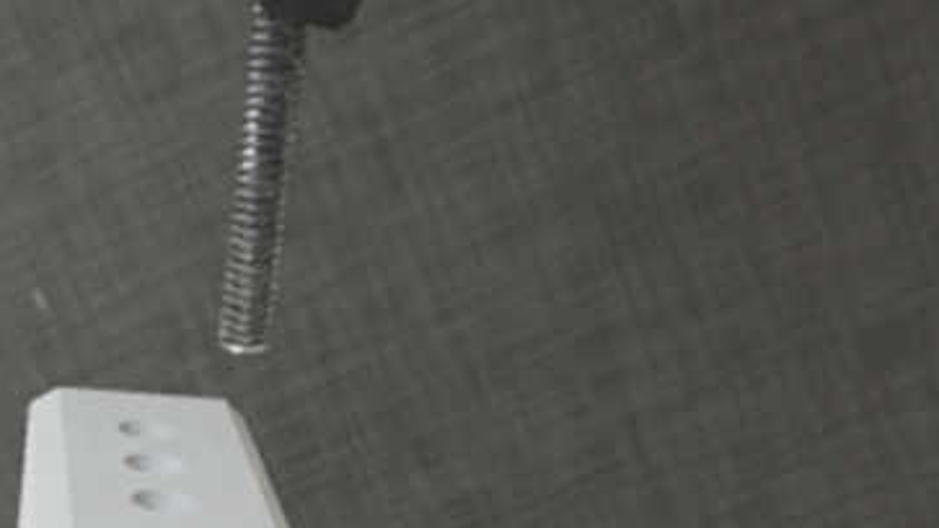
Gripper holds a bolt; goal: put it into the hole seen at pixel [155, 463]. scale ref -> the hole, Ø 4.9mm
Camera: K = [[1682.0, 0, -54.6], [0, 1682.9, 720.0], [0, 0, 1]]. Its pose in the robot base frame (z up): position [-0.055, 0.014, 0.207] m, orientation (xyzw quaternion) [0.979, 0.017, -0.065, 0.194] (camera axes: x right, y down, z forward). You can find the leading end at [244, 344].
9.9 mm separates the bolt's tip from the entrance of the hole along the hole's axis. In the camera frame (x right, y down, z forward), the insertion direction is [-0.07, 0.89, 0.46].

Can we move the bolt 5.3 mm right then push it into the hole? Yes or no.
No. That move goes the wrong way. Swing the bolt's tail end 2° right and 5° away from the camera, pivoting on its leading end. Shift the bolt 5.3 mm left. Then slide it straight in.
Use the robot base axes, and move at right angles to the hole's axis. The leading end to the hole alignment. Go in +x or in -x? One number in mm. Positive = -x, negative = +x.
+5.2
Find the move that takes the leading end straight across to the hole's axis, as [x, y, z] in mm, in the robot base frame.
[-5.2, 0.4, -0.5]
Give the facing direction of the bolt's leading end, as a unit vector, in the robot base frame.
[-0.03, -0.99, -0.17]
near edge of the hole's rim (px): [153, 473]
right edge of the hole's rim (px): [187, 467]
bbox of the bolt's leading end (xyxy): [217, 335, 270, 353]
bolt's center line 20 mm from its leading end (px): [277, 54]
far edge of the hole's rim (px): [157, 453]
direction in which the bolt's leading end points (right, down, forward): [-0.01, 0.85, 0.53]
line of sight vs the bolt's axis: 71°
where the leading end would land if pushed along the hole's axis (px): [224, 473]
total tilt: 6°
